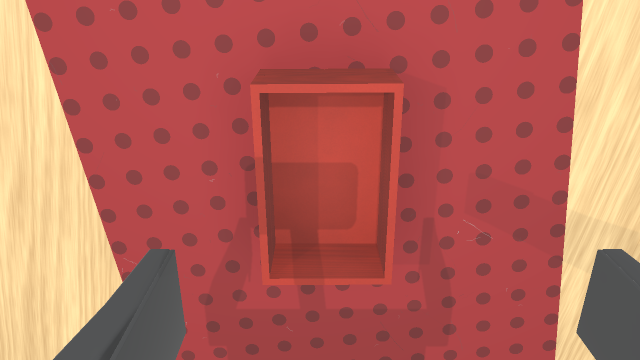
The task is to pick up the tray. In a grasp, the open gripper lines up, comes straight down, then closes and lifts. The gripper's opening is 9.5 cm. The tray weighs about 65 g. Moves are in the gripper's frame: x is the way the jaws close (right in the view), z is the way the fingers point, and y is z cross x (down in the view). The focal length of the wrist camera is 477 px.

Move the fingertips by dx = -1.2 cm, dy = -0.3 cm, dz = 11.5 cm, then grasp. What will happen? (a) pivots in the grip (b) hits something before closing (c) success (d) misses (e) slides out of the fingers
d

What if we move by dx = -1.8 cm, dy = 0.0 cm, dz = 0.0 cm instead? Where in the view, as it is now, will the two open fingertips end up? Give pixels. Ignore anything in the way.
[103, 292] and [508, 292]
